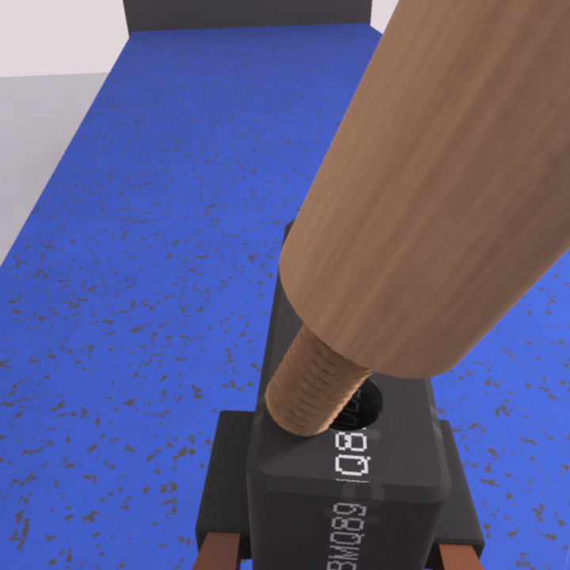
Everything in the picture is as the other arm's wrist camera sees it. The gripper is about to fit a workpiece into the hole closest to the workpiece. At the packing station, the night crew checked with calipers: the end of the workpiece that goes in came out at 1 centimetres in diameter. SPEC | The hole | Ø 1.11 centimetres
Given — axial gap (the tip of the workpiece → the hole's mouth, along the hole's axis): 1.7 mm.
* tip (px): (298, 403)
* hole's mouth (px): (343, 398)
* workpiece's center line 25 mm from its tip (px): (385, 277)
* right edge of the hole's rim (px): (383, 402)
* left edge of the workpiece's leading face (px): (265, 393)
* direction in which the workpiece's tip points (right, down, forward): [-0.33, 0.67, 0.67]
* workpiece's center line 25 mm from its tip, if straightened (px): (303, 243)

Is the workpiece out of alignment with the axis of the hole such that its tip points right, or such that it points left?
left

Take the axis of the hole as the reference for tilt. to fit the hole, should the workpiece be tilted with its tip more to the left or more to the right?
right

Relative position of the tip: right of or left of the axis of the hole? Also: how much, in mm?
6.0 mm left

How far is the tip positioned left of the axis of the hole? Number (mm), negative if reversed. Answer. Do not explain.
+6.0

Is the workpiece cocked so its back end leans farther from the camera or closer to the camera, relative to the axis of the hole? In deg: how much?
7° closer

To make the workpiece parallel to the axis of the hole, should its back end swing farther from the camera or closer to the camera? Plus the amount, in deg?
7° farther

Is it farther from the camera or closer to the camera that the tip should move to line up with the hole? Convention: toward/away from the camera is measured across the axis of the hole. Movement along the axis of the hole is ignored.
farther

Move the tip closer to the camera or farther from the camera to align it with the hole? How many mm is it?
3.2 mm farther
